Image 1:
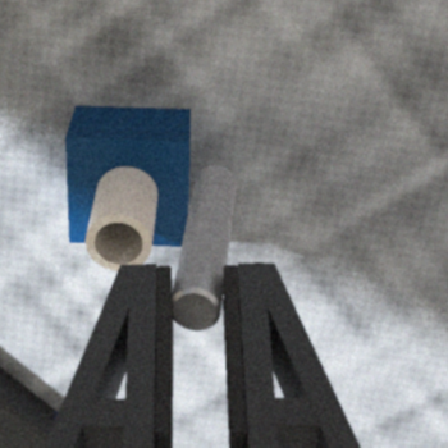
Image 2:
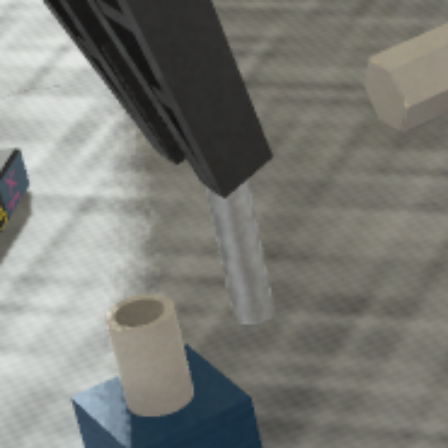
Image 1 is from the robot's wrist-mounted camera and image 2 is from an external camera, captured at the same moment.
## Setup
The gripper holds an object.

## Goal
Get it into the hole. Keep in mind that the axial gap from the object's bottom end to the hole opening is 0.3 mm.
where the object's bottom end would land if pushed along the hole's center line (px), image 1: (215, 181)
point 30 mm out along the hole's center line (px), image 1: (90, 405)
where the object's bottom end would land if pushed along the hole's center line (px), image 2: (255, 319)
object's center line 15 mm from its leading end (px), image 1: (205, 244)
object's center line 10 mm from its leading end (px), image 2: (239, 244)
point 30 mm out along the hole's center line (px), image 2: (86, 98)
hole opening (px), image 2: (139, 312)
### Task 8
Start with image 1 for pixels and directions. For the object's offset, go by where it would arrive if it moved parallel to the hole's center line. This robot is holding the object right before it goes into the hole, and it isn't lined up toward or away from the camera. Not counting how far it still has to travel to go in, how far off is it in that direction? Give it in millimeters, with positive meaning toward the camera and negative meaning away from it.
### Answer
+10.9 mm
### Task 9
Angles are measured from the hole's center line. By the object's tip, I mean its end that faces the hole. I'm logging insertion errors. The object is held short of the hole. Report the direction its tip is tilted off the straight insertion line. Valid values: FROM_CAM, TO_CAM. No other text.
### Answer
FROM_CAM
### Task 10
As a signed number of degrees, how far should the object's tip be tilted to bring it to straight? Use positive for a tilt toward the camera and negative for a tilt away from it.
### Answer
+2°
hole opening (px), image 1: (118, 243)
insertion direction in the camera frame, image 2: [0.15, 0.78, 0.61]
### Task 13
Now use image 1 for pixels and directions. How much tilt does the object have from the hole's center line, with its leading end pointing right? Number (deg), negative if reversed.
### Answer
4
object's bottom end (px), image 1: (215, 182)
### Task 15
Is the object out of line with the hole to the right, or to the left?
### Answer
right
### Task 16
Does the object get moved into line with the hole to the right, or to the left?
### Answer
left
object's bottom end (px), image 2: (255, 317)
